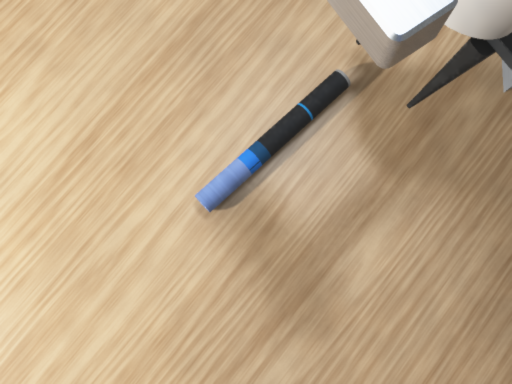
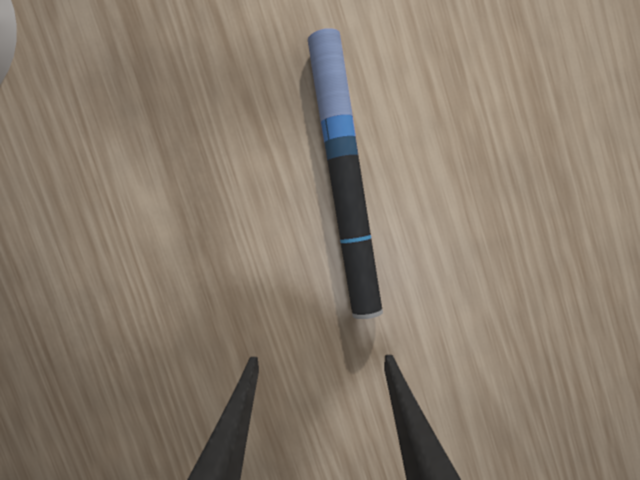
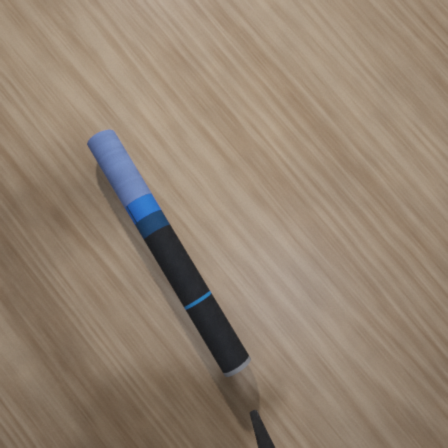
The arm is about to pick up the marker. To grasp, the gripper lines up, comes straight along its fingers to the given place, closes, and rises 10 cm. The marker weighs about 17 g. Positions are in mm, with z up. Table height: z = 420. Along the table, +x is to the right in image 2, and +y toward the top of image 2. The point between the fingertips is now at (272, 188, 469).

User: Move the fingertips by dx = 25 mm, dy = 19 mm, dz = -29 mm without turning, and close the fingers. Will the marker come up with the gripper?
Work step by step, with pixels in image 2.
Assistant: Open fingertips: (319, 299) and (425, 298)
Their height above the table: 20 mm
Way in: clear.
Between the pads: nothing. They close 3 mm short of it.
Answer: No

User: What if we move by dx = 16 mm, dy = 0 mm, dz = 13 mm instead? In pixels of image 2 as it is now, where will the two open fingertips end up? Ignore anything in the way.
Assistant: (296, 378) and (434, 376)

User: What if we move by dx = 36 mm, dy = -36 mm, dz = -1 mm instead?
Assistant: (345, 447) and (468, 445)
